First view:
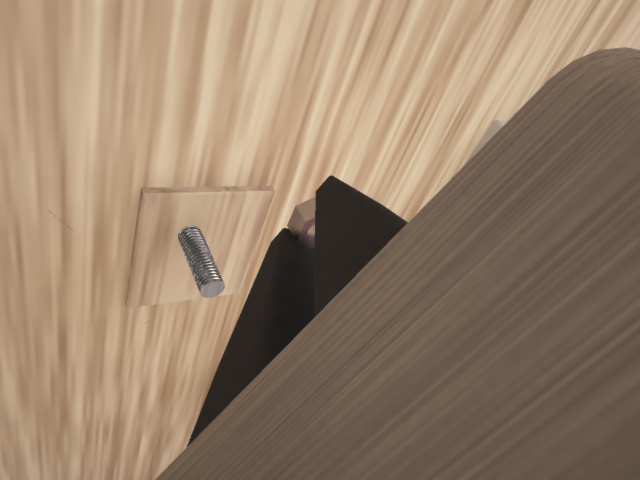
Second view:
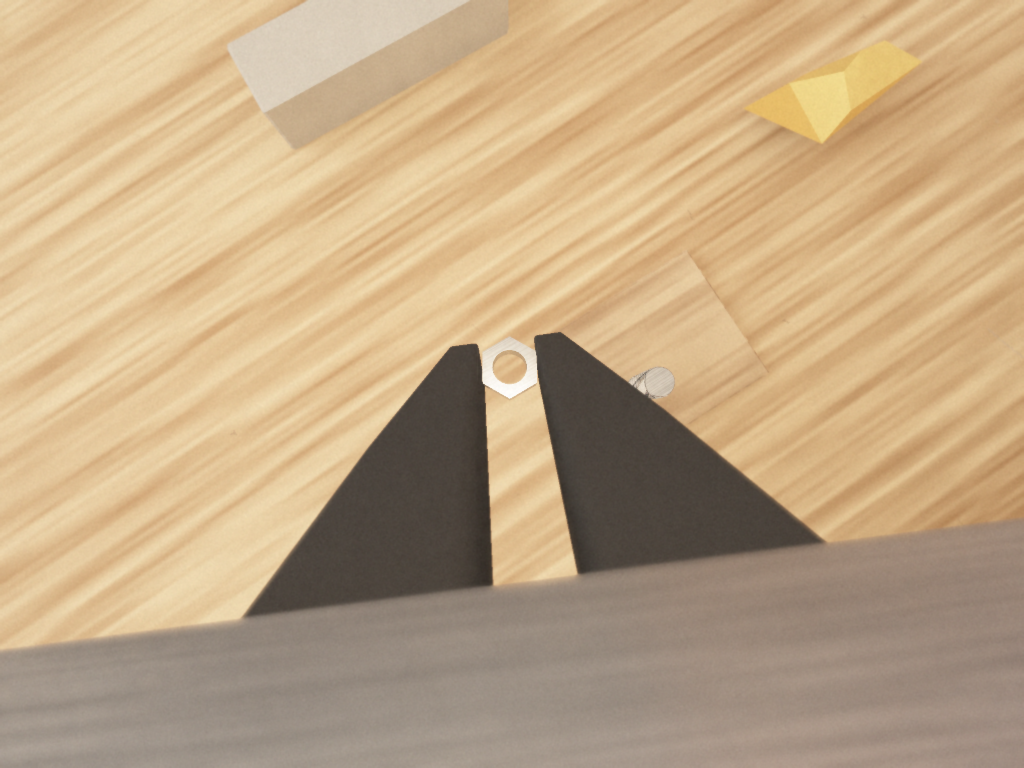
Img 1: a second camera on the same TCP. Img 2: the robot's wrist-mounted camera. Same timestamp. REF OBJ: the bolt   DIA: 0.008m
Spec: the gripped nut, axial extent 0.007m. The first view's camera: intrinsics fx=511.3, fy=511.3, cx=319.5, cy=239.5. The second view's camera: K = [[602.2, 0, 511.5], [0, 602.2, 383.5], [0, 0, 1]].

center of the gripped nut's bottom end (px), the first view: [309, 214]
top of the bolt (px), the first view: [213, 290]
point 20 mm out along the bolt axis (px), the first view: [235, 342]
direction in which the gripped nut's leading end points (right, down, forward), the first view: [-0.45, -0.69, 0.56]
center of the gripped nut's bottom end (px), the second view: [509, 370]
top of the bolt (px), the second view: [659, 381]
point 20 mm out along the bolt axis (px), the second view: [681, 374]
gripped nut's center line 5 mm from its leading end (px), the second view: [509, 368]
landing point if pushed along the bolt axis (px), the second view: [509, 371]
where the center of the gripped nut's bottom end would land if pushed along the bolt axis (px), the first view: [306, 210]

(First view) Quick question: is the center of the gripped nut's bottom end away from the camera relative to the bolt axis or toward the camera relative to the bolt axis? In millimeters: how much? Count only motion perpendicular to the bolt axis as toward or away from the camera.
toward, 13 mm

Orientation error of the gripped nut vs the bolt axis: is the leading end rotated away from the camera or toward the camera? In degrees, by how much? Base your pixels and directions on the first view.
toward, 2 degrees

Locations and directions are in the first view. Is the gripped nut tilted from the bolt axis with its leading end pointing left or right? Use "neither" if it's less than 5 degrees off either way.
neither

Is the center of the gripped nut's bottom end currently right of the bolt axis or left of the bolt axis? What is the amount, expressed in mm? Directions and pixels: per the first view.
right, 35 mm

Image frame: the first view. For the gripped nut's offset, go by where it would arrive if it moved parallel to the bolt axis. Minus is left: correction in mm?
-35 mm
